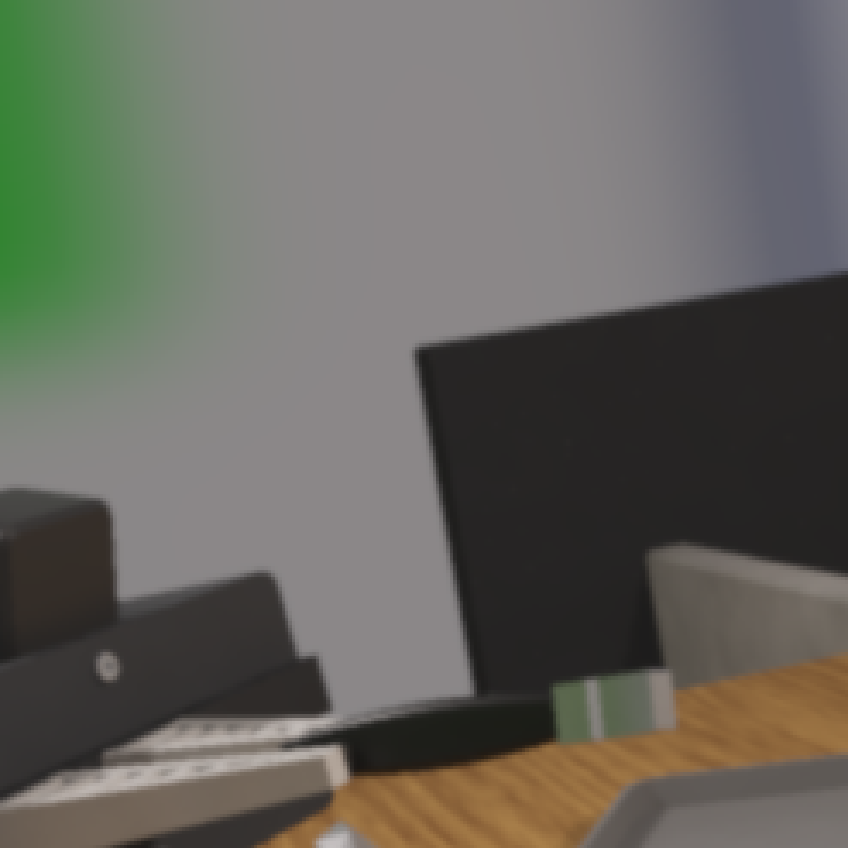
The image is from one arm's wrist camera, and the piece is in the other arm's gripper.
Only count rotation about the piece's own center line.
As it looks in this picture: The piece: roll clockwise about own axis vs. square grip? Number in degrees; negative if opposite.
+17
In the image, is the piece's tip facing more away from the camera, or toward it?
Toward
